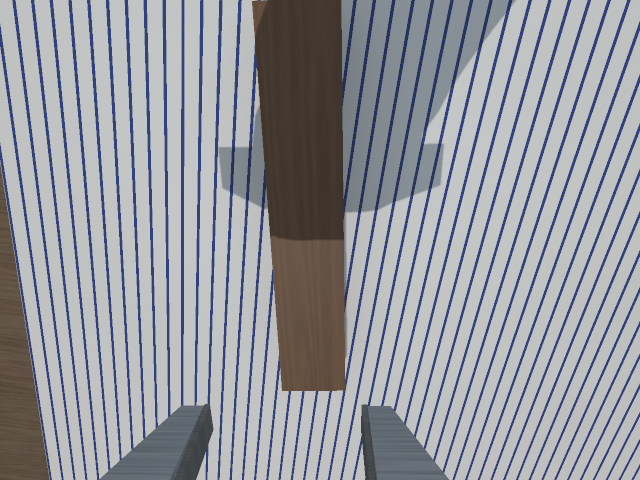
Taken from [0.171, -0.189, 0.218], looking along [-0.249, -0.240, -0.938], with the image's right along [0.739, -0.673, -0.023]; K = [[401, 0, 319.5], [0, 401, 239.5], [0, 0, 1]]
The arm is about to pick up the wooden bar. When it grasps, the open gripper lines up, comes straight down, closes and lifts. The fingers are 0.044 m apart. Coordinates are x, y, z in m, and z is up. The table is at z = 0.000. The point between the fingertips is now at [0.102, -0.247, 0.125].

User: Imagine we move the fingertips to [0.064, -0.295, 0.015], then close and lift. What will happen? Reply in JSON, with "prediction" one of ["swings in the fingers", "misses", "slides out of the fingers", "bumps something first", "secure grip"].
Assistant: {"prediction": "secure grip"}

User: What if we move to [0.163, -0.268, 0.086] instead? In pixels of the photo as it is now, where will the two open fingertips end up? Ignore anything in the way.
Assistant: [396, 281] and [519, 280]

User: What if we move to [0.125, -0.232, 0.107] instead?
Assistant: [241, 305] and [381, 304]
